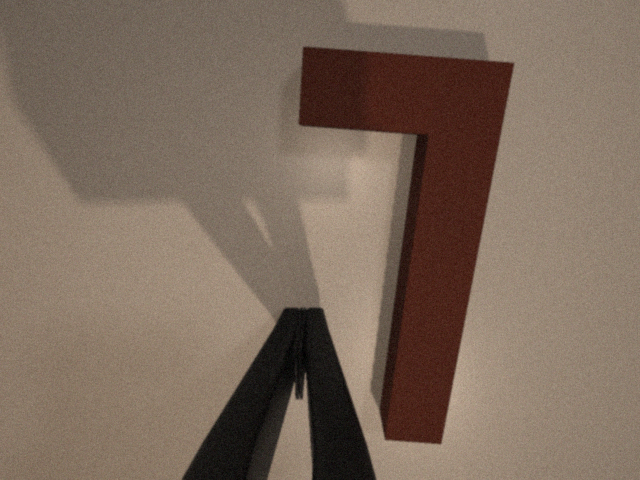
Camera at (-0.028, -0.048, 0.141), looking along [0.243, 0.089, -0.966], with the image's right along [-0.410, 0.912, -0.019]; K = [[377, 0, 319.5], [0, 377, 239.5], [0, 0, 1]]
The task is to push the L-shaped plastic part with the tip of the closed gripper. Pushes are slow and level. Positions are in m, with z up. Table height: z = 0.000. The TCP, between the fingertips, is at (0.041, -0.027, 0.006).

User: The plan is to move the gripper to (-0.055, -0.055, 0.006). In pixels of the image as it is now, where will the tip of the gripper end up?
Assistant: (343, 53)

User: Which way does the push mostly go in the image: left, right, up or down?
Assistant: up

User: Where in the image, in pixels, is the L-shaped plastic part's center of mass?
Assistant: (419, 232)

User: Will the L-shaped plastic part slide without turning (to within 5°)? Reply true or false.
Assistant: false
